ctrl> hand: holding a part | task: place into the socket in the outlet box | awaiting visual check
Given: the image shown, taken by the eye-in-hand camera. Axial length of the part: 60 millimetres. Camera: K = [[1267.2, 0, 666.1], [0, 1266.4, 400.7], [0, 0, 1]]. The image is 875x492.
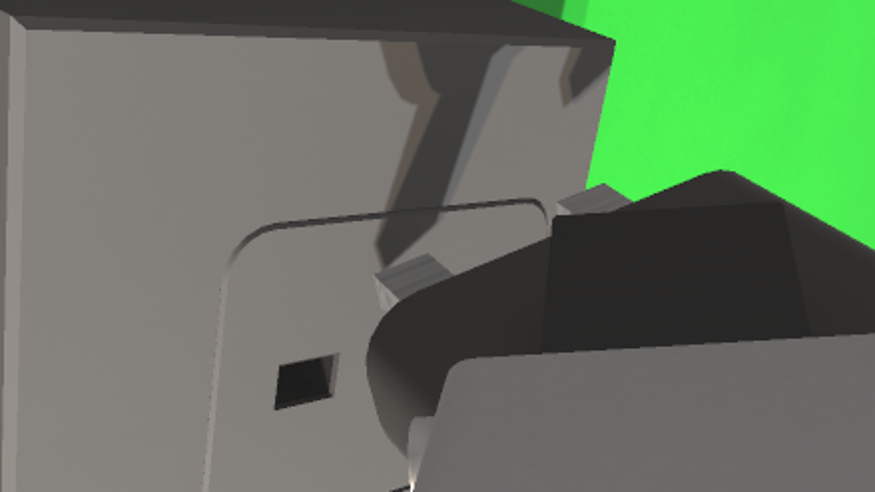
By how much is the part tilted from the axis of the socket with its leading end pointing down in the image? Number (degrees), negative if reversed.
-8
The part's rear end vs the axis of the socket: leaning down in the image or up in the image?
down
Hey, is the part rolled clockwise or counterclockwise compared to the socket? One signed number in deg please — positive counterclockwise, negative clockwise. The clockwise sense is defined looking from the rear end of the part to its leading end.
22
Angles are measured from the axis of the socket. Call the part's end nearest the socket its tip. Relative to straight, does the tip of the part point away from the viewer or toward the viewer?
away
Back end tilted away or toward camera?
toward
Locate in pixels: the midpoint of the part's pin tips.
(494, 241)
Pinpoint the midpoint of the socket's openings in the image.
(390, 363)
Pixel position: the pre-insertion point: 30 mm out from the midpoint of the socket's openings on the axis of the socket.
(588, 486)
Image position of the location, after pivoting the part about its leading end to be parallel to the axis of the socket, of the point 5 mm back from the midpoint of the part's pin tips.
(526, 257)
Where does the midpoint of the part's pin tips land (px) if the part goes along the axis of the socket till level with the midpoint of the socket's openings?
(464, 225)
